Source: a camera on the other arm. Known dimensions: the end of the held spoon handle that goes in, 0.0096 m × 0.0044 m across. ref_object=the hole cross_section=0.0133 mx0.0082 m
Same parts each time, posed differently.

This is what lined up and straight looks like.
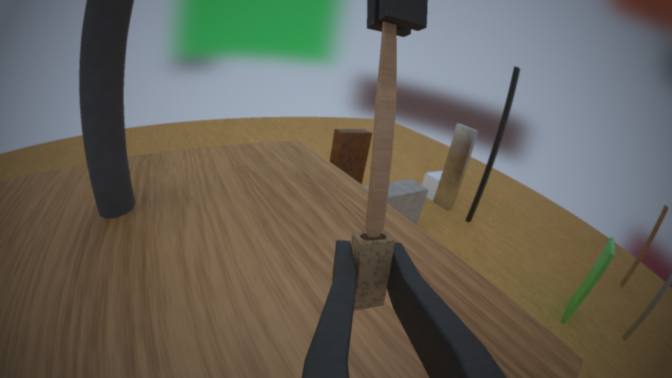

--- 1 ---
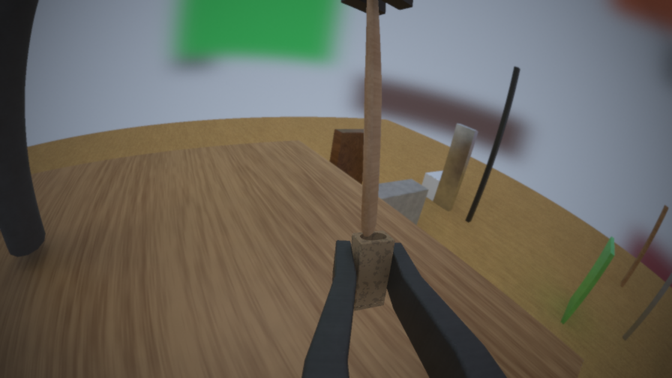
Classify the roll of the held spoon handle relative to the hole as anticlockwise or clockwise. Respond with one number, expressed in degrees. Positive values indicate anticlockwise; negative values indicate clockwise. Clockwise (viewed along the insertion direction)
38.6

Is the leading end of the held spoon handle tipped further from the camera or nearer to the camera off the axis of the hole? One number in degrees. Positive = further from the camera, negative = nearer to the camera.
2.2
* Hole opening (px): (373, 236)

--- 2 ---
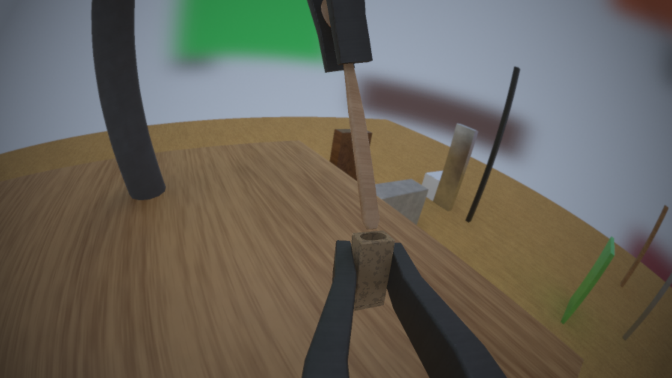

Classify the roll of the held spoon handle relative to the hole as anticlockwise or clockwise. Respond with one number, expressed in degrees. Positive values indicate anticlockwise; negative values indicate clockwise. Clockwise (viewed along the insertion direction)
11.2

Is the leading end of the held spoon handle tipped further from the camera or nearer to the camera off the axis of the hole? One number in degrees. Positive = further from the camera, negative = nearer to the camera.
-25.5
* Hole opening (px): (373, 236)
